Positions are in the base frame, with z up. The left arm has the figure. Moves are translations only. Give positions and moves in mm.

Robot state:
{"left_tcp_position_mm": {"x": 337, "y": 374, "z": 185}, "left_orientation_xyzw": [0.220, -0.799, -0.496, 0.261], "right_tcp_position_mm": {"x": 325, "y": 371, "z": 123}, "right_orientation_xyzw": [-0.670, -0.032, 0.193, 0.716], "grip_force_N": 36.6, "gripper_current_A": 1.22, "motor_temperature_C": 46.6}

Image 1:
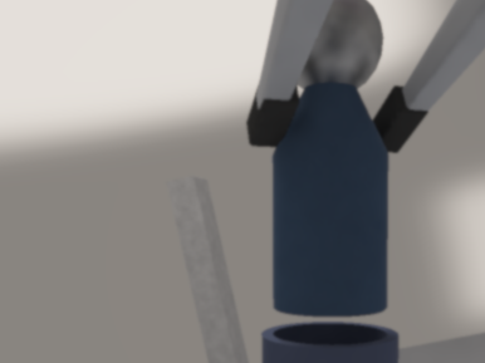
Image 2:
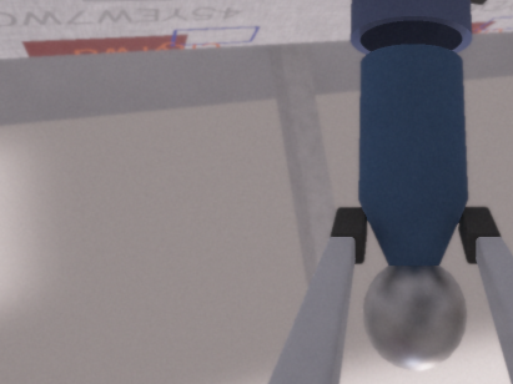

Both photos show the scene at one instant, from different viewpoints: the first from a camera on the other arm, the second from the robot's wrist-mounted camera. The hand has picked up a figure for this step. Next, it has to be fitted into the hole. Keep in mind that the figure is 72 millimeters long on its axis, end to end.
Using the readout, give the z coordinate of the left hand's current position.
185 mm
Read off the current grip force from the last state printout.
36.6 N
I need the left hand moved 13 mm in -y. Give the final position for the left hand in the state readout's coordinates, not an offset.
{"x": 337, "y": 361, "z": 185}
